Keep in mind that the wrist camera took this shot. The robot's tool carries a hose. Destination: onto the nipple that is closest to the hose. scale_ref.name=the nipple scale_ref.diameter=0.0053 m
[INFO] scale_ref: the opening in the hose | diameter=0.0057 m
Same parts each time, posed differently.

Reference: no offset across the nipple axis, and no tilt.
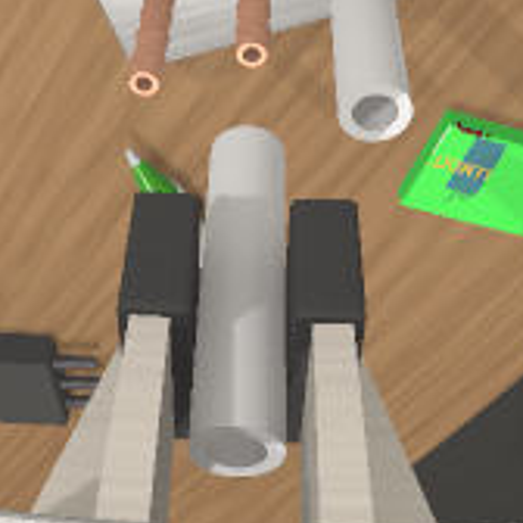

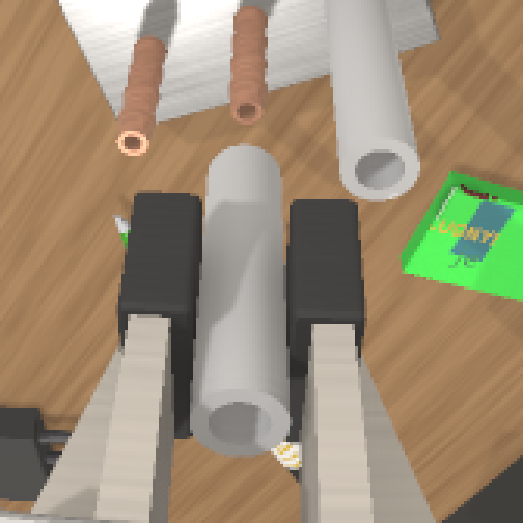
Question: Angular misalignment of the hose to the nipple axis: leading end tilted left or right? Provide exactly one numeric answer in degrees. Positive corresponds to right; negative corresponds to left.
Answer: 0

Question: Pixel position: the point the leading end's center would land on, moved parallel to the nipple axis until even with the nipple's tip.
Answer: (245, 129)
